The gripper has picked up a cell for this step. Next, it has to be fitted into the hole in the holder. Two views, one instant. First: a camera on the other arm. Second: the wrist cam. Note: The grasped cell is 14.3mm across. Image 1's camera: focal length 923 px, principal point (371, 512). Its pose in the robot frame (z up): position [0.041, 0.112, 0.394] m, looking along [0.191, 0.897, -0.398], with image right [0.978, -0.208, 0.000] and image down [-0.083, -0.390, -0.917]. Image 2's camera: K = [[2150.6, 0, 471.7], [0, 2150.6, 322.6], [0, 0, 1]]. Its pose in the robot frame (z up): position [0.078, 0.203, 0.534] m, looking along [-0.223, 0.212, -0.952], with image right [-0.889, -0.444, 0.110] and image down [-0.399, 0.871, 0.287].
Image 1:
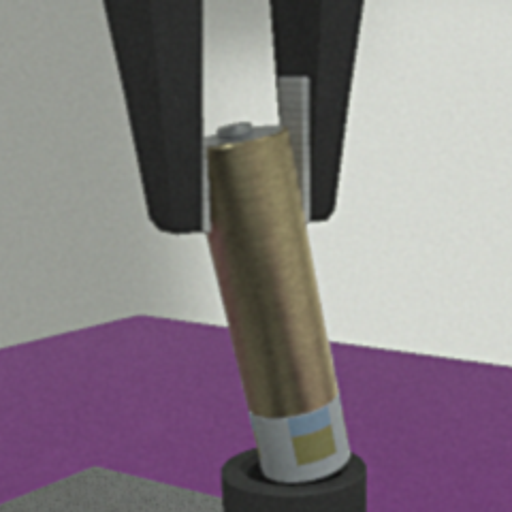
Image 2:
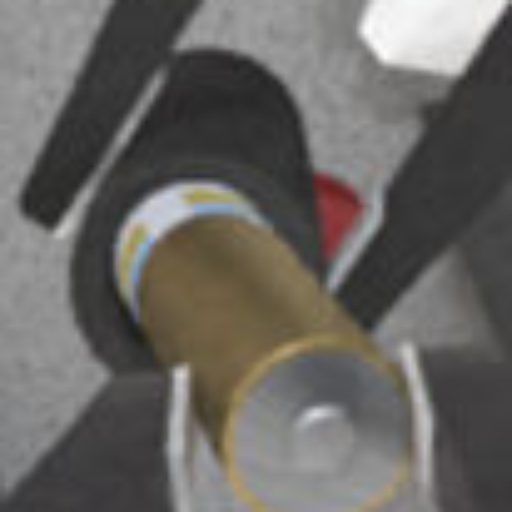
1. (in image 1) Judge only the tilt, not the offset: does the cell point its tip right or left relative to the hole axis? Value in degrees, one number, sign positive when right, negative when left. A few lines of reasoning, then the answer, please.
Tip at (306, 462)
50 mm back along its center line: (236, 135)
If it were straight, that would be at (297, 126)
The difference has a component of 61.3 px left
At about 7.32 px/mm, that's 61.3 / 7.32 = 8.4 mm
Its tail end leans asin(8.4 / 50) = 10° that way, so its tip points right
So: 10
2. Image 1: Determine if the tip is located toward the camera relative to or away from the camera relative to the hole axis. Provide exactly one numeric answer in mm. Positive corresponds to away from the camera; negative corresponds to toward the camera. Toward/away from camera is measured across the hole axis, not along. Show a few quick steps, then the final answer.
Image 1: tip at (306, 462), hole at (294, 465)
Image 2: tip at (193, 258), hole at (199, 284)
Let g be the gap along the axis, d the offset away from image 1's camera, and s the offset to the right in image 1
s ≈ 2.0 mm
In image 1 it looks 0.6 mm out along the axis: 0.94 g + 0.35 d = 0.6
In image 2 it looks -2.4 mm out along the axis: 0.27 g + 0.84 d - 0.46 s = -2.4
Solving: g = 1.5 mm, d = -2.2 mm
So: -2.2
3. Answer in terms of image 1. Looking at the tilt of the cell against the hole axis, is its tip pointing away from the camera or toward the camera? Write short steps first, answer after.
If it were straight, the cell would be seen about 70° from end-on
It's seen about 64° from end-on
Its tail end leans 70 - 64 = 6° toward the camera, so its tip points away from the camera
So: away
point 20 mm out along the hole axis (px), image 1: (290, 345)
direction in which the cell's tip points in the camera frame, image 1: [0.16, 0.85, 0.50]
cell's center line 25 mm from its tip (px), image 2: (249, 336)
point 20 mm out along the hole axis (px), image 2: (196, 349)
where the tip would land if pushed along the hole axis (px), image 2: (193, 254)
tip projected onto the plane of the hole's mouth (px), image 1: (306, 470)
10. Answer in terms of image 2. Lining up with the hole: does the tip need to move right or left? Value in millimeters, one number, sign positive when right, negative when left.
0.8
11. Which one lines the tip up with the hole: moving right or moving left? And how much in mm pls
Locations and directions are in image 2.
right, 0.8 mm
